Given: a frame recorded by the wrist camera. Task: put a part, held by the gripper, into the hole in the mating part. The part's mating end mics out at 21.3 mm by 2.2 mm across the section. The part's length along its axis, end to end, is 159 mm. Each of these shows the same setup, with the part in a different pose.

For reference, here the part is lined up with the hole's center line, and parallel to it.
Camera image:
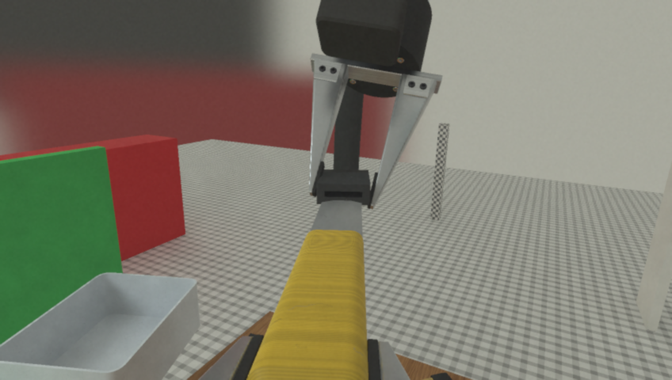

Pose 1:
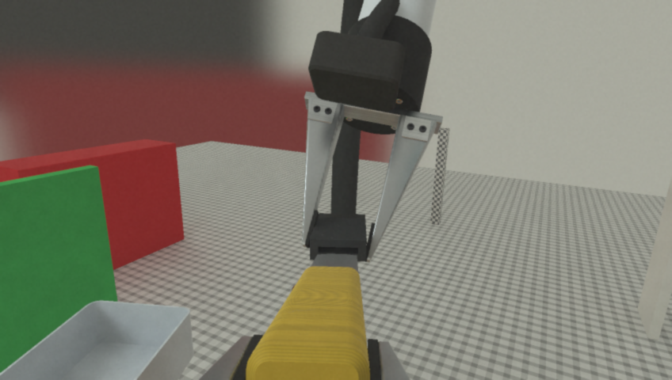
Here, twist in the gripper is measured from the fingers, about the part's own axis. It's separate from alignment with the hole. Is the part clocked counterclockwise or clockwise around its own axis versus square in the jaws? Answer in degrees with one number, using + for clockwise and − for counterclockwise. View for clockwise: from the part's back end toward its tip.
0
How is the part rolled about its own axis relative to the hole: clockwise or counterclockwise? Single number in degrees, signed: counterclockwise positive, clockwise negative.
0
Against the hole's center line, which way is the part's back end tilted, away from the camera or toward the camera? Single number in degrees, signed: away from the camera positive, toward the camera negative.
-12
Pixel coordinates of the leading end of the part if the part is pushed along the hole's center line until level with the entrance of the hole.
[337, 253]

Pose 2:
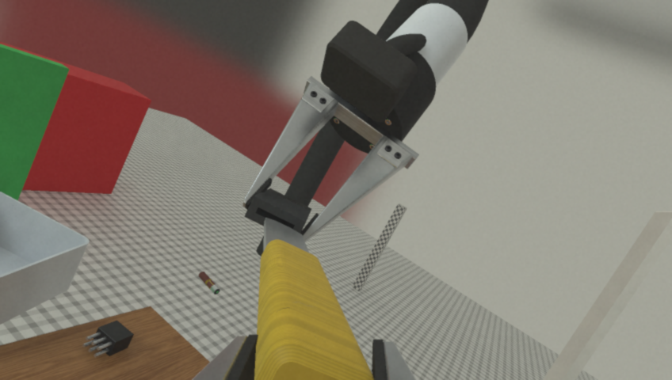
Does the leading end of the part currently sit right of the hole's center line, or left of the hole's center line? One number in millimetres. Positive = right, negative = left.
4.3
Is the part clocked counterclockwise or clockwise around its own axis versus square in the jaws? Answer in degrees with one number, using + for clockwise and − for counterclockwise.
27
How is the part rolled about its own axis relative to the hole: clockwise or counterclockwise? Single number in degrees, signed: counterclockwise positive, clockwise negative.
-1
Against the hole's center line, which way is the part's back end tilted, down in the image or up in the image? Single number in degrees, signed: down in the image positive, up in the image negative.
1
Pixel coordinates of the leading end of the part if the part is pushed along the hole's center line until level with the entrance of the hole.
[283, 224]

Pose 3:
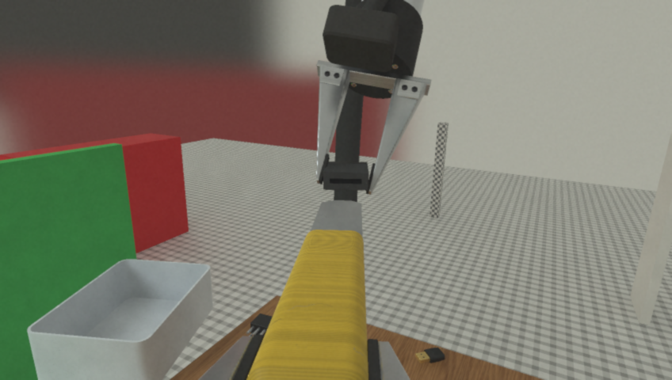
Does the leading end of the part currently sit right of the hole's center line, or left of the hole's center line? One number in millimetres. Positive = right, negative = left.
0.0
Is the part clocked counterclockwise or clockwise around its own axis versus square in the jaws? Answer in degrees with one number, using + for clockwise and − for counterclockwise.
0
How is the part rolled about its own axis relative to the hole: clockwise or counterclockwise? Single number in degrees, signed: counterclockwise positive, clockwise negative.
0
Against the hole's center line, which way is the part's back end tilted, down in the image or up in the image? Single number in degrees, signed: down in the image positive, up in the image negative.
0
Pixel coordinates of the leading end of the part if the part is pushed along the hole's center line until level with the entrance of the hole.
[345, 181]

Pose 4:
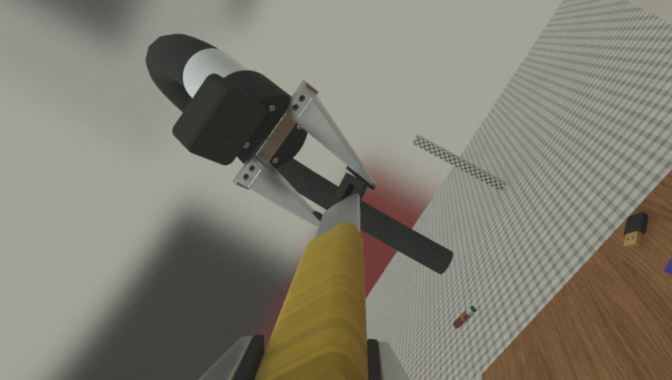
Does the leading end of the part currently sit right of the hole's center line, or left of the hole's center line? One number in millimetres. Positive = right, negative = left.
0.2
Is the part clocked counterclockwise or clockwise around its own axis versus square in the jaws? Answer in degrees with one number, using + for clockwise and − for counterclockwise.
-32
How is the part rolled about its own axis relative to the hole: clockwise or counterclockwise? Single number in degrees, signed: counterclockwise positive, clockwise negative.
-32
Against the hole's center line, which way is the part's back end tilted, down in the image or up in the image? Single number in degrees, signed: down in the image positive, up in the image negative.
14
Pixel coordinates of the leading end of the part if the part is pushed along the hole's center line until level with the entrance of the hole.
[343, 201]

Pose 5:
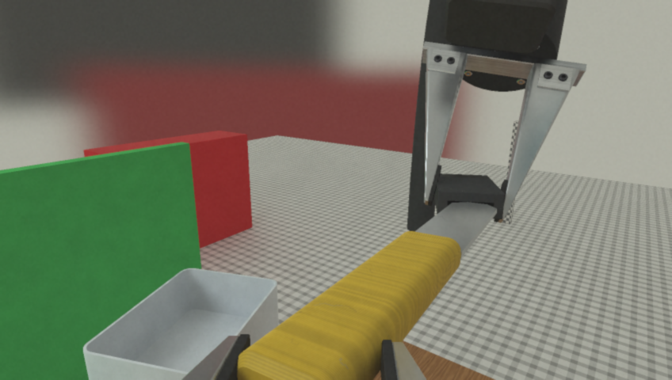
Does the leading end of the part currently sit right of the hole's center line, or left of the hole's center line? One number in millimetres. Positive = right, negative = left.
3.2
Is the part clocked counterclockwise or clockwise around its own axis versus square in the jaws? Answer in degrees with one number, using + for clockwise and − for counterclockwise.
0
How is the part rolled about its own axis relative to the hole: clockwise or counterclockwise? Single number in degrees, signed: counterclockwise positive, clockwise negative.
0
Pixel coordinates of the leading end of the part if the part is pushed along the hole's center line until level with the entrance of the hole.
[476, 203]

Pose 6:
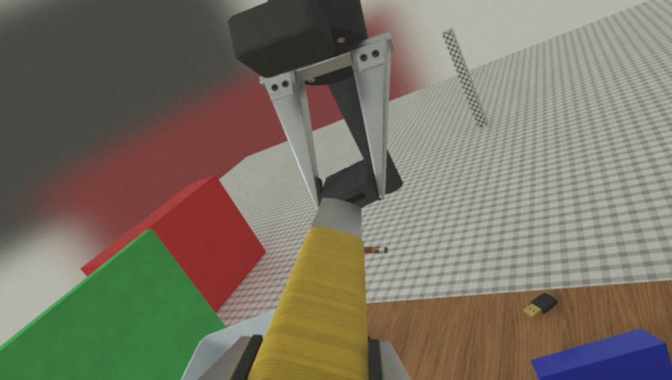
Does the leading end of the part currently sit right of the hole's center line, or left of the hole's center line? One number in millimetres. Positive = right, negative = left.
-3.0
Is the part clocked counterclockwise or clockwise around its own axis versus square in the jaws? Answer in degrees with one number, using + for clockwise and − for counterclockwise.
14
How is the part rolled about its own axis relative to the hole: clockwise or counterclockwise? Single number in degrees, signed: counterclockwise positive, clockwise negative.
-42
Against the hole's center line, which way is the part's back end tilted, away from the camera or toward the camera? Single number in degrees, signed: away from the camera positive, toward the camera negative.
-7
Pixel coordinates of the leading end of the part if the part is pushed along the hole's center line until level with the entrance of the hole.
[342, 195]

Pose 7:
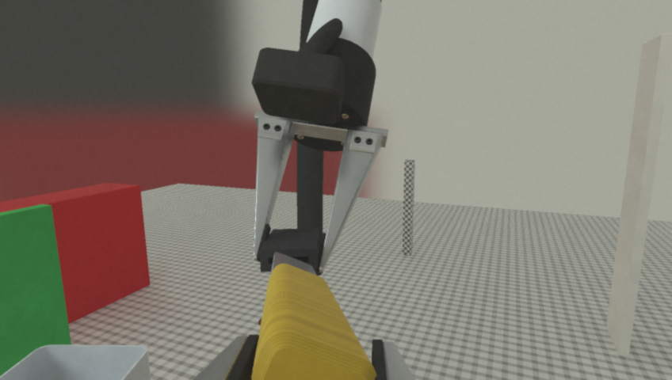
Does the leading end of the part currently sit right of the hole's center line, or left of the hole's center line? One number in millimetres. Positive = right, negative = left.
2.0
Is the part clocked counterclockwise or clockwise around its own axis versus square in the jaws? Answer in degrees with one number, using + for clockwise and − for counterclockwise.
21
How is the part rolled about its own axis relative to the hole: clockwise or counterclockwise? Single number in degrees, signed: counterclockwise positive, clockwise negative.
-24
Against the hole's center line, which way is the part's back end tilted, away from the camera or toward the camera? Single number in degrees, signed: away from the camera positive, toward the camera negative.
-9
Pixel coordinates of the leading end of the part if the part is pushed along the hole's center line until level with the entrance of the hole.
[293, 257]
